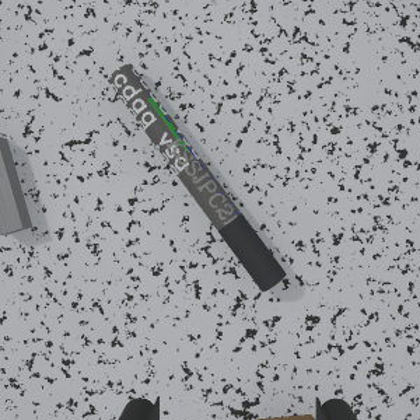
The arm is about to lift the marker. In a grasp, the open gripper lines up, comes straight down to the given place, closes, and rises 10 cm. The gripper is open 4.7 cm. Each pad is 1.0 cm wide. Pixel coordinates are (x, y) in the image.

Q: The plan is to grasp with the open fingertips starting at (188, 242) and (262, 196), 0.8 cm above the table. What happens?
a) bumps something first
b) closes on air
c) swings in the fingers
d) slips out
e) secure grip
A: e
